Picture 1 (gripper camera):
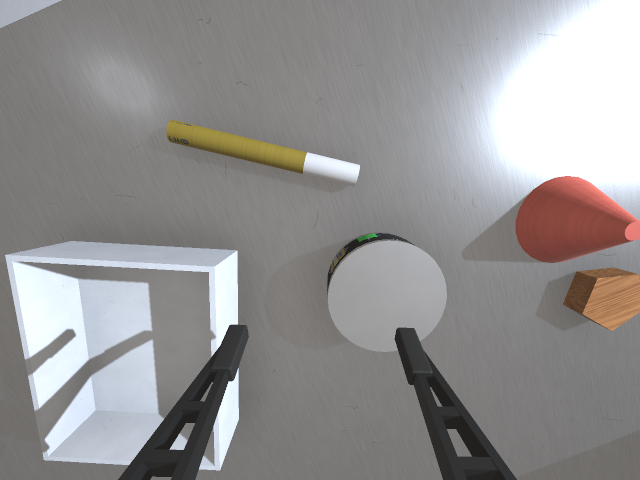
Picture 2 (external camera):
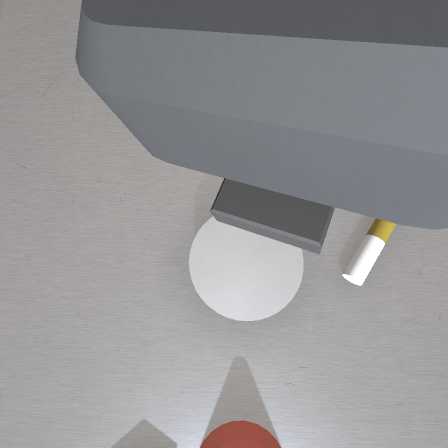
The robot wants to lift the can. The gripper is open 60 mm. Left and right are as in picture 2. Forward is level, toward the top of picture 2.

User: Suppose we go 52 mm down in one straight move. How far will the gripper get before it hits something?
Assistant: All the way
